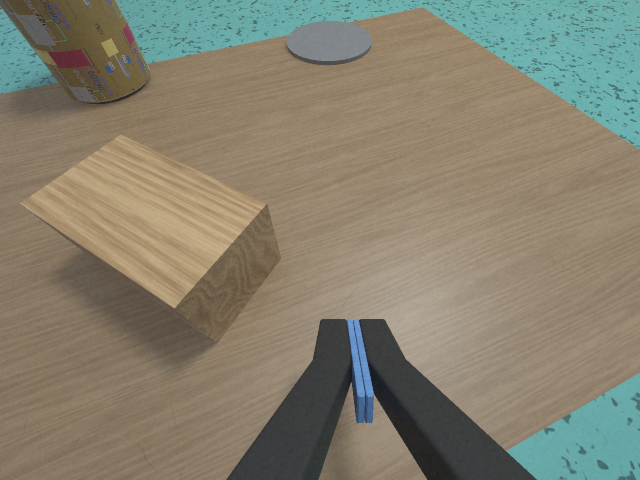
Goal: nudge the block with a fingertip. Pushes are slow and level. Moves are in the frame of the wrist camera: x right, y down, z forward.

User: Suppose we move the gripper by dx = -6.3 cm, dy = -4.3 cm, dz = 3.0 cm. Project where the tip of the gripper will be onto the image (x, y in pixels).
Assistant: (211, 218)

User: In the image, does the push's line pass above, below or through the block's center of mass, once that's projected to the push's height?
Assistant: Above it

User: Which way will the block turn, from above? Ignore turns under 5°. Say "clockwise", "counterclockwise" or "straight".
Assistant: counterclockwise

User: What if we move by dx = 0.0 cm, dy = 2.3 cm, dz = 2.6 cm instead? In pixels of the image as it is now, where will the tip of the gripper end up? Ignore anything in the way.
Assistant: (346, 363)

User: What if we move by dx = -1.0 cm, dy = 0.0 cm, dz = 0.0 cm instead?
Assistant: (324, 330)

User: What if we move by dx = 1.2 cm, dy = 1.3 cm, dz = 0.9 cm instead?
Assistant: (380, 355)
